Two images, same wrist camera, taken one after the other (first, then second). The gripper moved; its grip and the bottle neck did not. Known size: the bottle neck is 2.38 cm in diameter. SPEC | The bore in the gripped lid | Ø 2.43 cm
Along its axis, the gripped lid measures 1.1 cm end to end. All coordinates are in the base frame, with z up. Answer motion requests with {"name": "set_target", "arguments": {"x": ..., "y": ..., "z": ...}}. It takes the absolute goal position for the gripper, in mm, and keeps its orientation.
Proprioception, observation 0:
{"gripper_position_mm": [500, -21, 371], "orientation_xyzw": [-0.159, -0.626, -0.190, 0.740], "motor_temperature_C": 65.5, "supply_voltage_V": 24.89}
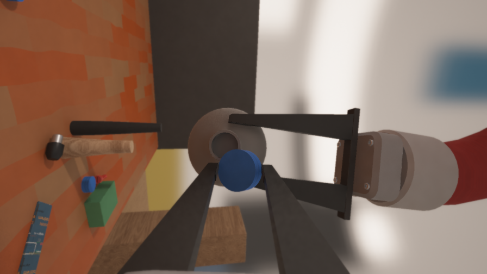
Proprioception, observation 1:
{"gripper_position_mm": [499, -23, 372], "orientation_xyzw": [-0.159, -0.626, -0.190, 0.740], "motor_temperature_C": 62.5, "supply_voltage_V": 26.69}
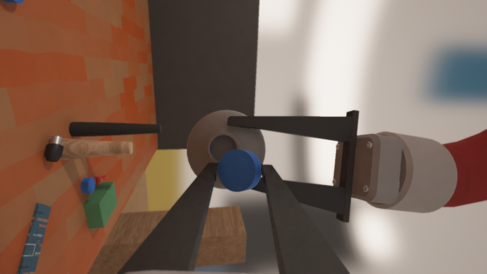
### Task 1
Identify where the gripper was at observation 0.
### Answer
[500, -21, 371]
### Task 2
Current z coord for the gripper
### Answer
372
